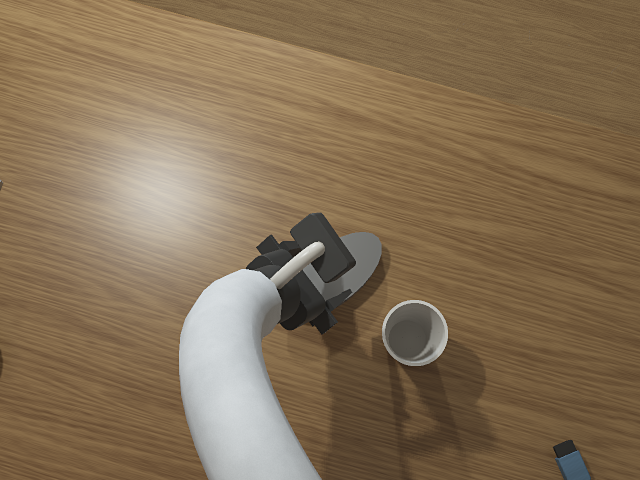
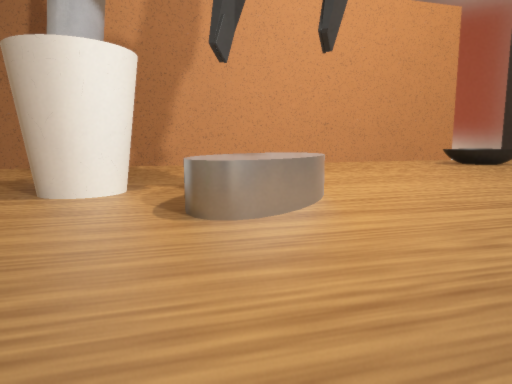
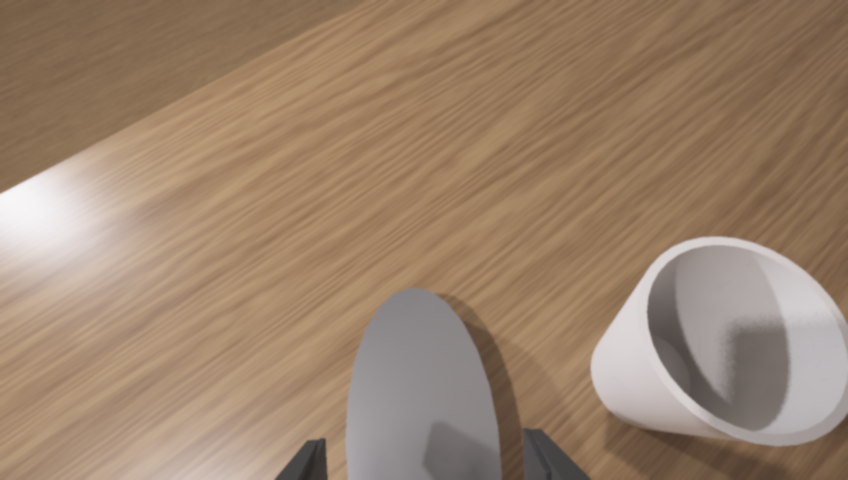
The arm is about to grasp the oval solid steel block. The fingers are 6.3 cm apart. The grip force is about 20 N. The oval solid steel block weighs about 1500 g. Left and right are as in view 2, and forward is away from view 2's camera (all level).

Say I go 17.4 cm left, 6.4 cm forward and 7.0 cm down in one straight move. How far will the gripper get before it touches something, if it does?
About 6.3 cm
